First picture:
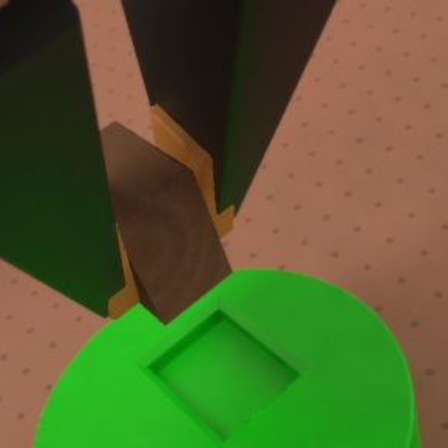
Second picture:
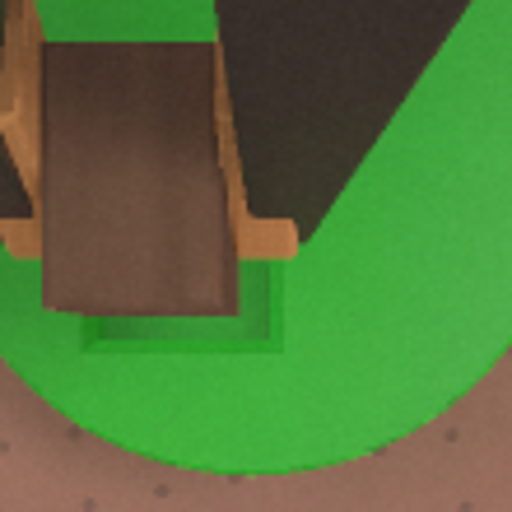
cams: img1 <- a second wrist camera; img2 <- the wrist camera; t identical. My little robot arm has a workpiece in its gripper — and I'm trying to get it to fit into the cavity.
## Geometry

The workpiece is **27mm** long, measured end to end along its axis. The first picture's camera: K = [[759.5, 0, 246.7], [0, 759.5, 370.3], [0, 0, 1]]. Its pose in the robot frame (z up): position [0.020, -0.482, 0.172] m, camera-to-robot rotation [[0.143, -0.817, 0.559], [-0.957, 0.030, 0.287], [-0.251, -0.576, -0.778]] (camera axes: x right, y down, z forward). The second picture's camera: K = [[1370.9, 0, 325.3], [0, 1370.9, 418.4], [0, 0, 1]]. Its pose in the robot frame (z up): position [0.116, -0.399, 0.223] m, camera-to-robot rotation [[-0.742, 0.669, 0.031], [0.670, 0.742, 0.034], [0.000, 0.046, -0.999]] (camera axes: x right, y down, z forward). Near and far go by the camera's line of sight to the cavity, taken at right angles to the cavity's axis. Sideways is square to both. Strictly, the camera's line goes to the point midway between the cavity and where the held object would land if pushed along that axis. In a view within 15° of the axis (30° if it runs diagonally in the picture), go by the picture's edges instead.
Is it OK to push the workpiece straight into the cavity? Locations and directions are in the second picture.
Yes. It's lined up and straight, so slide it straight in.
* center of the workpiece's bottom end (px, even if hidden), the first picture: (165, 272)
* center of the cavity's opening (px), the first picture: (218, 365)
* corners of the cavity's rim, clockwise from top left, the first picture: (143, 361), (216, 303), (299, 368), (220, 436)
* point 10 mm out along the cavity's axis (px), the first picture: (206, 339)
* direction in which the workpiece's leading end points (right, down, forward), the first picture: [0.25, 0.58, 0.78]
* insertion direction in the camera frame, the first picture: [0.25, 0.58, 0.78]
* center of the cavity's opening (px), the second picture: (182, 223)
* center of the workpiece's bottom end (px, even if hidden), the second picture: (164, 205)
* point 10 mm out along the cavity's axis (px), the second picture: (173, 215)
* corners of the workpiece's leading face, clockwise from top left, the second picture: (96, 102), (230, 102), (231, 308), (97, 308)
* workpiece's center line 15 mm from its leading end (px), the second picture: (146, 189)
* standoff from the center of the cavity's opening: 32.2 mm
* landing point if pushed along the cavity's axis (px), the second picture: (192, 231)
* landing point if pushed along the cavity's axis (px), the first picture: (211, 366)
